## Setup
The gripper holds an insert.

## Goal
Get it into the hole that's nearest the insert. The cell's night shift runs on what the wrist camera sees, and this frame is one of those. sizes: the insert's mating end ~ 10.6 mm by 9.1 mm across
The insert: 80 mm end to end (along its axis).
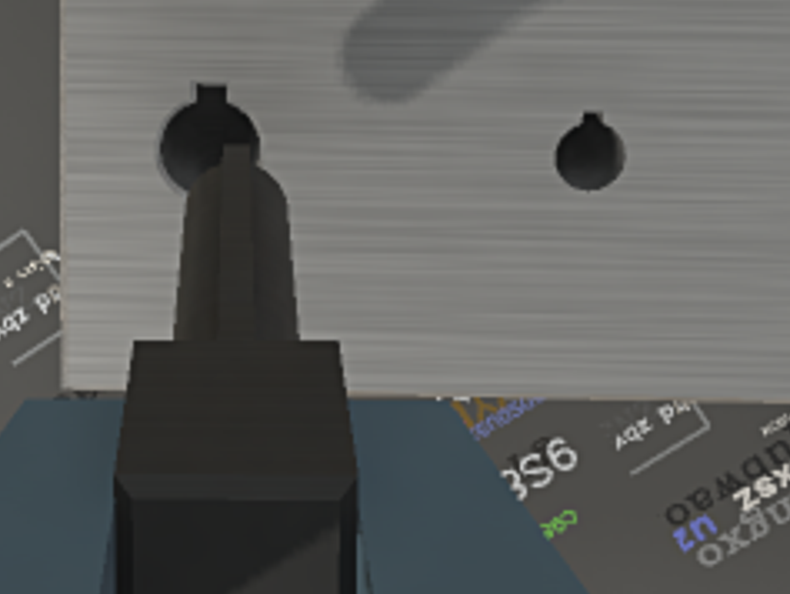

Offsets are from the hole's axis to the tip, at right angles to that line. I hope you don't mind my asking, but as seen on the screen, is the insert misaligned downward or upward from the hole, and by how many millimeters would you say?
Downward, 1.7 mm
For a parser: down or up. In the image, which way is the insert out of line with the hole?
down
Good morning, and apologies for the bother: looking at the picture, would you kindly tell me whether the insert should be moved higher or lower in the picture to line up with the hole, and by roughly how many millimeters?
Higher, by 1.7 mm
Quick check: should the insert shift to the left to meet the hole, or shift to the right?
It should shift to the left.
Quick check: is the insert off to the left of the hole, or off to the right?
It's off to the right.
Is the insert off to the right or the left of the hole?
It's off to the right.
